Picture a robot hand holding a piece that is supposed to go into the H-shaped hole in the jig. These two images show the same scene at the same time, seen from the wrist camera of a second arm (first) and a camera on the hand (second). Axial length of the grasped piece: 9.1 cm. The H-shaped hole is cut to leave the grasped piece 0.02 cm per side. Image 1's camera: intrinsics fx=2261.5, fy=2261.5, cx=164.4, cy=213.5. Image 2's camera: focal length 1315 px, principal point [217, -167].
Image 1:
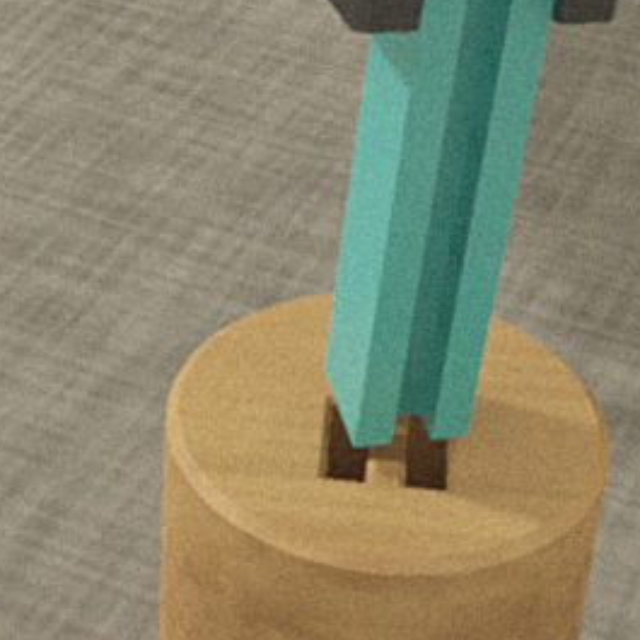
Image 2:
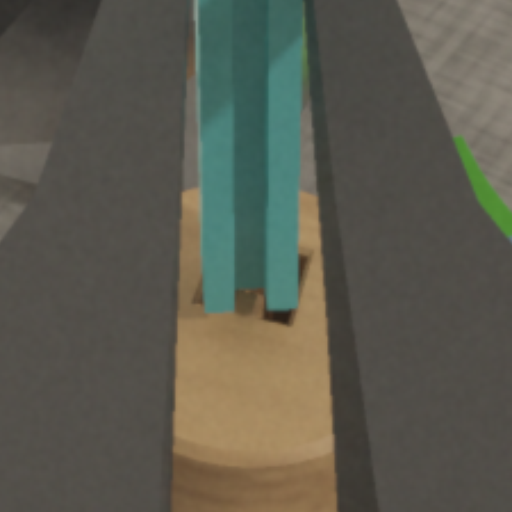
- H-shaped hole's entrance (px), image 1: [388, 442]
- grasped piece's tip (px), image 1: [394, 401]
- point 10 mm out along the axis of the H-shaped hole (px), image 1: [397, 360]
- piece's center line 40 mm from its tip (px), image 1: [451, 62]
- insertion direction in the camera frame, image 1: [-0.03, 0.83, 0.56]
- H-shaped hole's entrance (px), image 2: [254, 275]
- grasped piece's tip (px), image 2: [247, 277]
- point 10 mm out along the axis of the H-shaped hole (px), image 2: [256, 218]
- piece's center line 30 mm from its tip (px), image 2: [246, 77]
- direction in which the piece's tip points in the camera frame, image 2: [0.01, 0.91, 0.42]
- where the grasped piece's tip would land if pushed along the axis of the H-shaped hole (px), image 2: [246, 292]
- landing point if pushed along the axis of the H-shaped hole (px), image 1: [392, 423]
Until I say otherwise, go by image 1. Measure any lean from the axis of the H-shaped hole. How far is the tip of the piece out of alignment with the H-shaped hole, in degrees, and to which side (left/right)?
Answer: 3 degrees, left
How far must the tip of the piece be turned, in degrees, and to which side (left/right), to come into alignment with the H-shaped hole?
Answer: 3 degrees, right
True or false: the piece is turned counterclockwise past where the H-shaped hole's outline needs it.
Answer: True
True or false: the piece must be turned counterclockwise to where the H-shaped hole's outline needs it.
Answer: False
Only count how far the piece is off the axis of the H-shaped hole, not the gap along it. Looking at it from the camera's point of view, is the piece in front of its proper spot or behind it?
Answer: behind
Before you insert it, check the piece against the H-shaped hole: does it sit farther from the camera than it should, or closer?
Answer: Farther
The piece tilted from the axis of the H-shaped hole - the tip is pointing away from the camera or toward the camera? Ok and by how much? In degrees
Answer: away, 4 degrees
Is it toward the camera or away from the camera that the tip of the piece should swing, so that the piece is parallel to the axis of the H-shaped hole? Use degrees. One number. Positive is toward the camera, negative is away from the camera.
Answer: 4
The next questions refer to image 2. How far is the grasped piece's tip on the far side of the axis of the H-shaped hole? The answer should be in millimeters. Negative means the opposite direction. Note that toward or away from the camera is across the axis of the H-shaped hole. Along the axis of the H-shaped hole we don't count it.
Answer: -2.8
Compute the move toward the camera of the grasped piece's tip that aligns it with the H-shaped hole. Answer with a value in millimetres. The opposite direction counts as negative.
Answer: -2.8
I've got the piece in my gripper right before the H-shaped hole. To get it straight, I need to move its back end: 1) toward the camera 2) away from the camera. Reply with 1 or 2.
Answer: 1
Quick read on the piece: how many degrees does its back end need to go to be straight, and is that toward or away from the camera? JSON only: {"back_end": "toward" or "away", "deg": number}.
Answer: {"back_end": "toward", "deg": 5}
